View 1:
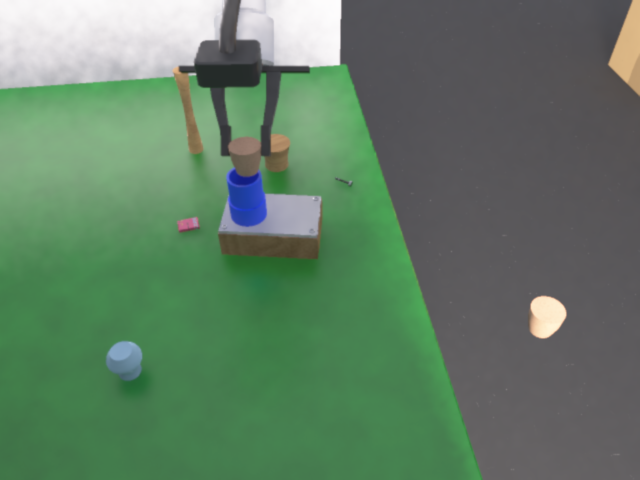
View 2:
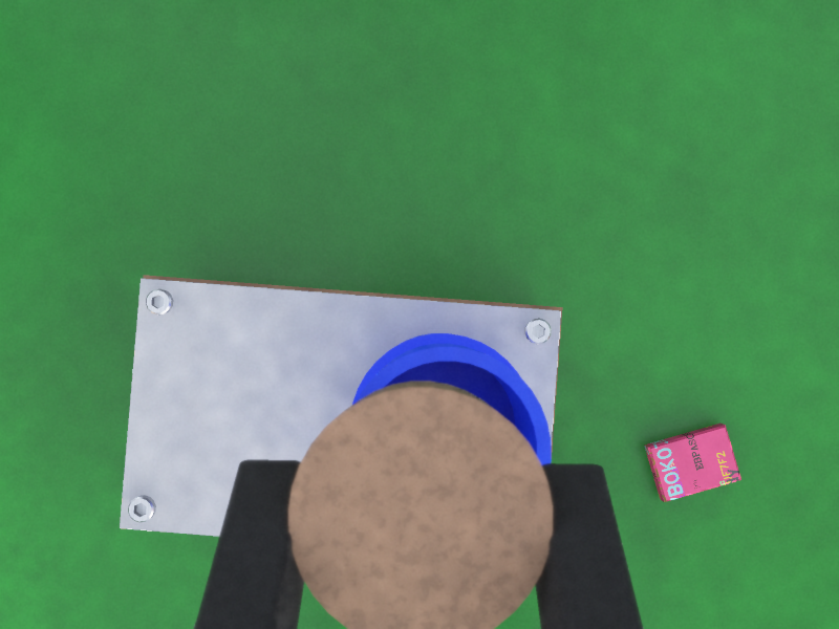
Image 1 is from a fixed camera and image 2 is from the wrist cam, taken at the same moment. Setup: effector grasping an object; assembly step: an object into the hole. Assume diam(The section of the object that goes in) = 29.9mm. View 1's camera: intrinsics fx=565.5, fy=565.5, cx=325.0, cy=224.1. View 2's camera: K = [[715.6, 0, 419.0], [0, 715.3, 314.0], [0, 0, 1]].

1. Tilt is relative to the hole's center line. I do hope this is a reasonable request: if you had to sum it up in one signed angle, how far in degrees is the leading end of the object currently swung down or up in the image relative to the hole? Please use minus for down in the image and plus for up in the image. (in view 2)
+2°
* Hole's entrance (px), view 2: (447, 450)
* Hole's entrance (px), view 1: (243, 175)
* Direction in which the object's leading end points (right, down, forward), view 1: [0.00, 0.74, 0.67]
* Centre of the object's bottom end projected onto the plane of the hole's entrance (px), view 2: (421, 455)
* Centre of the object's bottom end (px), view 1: (247, 169)
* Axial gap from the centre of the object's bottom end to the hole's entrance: 7.3 mm
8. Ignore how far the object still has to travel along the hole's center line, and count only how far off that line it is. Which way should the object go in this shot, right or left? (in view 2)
It should go right.
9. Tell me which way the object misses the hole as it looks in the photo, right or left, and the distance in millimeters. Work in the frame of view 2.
Left, 4.4 millimeters
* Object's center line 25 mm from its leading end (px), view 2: (420, 508)
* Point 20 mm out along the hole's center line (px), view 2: (452, 474)
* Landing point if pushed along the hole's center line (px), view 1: (248, 175)
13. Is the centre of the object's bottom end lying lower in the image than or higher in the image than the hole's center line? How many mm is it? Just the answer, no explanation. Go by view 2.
Lower, 0.7 mm
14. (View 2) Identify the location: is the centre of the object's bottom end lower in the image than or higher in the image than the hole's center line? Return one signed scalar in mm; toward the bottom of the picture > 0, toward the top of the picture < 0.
0.7
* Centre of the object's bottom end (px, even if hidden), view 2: (421, 463)
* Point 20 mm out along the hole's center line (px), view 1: (241, 160)
